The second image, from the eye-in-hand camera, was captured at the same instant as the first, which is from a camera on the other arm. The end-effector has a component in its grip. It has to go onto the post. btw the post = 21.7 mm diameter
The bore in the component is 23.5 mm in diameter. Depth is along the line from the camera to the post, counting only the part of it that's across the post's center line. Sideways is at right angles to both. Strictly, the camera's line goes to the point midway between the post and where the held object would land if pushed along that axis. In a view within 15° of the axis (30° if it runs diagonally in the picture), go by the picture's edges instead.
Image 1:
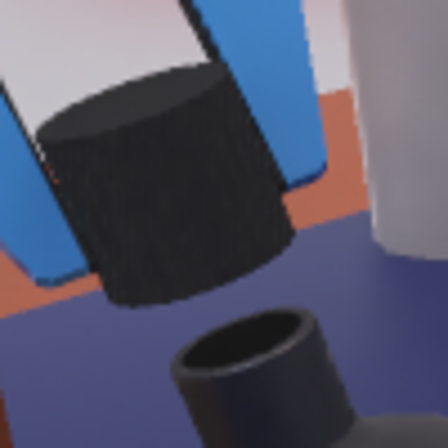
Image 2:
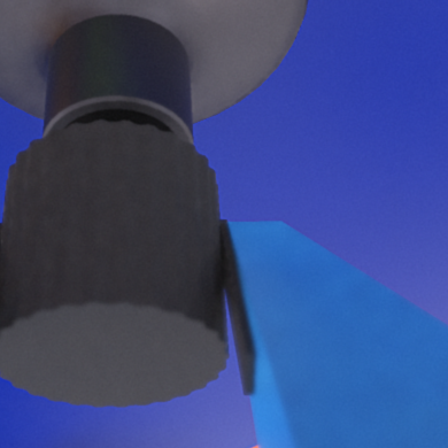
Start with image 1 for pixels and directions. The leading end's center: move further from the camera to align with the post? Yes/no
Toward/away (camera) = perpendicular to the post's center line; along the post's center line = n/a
no
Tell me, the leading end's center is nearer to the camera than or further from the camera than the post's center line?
further
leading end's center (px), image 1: x=202, y=264
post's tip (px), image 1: x=242, y=340
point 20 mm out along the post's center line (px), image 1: x=186, y=210
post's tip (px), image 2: x=118, y=151
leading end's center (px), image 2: x=112, y=191
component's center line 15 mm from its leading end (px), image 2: x=111, y=290
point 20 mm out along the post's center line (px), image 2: x=116, y=270
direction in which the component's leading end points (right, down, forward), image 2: [-0.02, -0.85, 0.52]
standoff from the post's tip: 1.08 cm
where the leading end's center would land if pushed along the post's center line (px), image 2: x=114, y=128
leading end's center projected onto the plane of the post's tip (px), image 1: x=231, y=332
